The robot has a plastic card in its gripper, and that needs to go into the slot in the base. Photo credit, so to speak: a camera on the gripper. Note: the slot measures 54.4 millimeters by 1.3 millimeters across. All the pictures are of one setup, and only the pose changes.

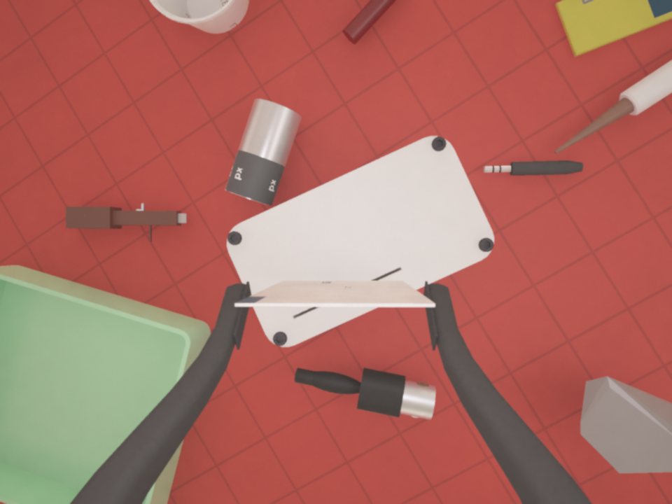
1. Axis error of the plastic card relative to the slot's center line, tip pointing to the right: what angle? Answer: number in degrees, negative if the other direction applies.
1

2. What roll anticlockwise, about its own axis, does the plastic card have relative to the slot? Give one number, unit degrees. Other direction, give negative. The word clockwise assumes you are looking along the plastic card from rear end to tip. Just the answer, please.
-24

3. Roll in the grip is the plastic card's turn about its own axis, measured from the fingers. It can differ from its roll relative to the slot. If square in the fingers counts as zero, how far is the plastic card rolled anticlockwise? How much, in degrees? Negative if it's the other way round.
0

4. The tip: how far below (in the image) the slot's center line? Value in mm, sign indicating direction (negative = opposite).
-5.4

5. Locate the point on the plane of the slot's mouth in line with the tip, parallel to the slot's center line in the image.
[342, 281]

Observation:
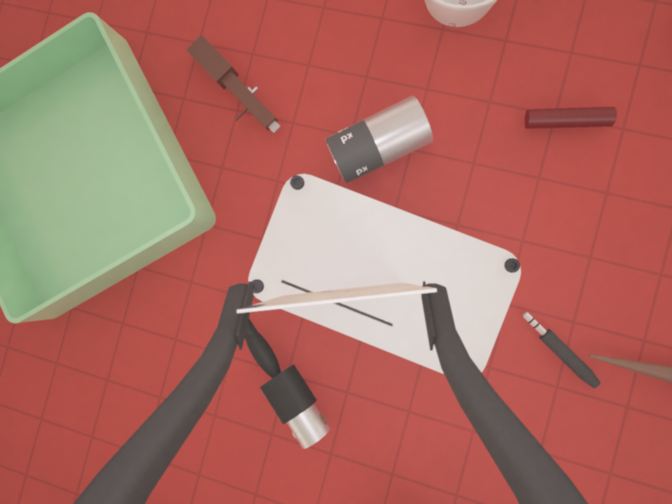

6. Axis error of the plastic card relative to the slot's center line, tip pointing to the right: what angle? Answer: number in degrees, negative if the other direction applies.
-1

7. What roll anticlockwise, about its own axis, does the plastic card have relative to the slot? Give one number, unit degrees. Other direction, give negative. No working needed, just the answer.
28

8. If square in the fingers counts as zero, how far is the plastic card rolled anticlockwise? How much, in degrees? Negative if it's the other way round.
6

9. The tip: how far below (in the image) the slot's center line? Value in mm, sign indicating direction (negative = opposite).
-6.1

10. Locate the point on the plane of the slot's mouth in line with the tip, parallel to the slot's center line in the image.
[343, 289]

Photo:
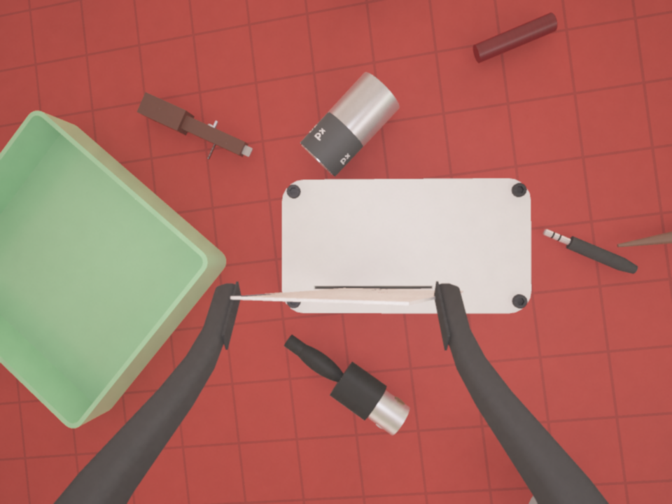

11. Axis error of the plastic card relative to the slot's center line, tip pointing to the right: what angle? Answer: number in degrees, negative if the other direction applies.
22

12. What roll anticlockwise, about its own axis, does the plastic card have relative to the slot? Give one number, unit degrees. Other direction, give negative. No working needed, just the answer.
0

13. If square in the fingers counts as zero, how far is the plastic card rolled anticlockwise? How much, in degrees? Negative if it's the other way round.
0

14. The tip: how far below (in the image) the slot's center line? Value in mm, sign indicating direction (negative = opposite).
0.5

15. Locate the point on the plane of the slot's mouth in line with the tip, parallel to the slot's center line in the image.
[398, 288]
